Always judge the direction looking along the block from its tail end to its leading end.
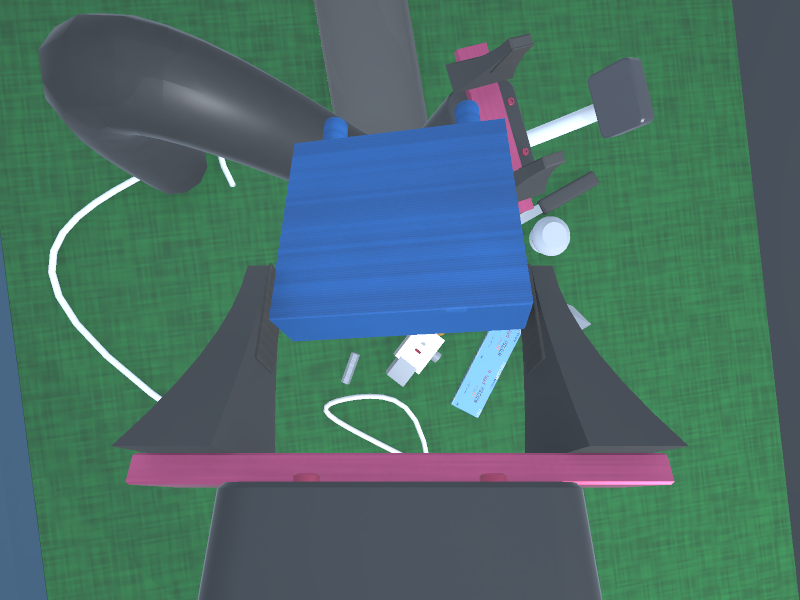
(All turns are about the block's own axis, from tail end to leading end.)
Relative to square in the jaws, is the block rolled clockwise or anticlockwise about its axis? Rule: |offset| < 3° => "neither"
Anticlockwise
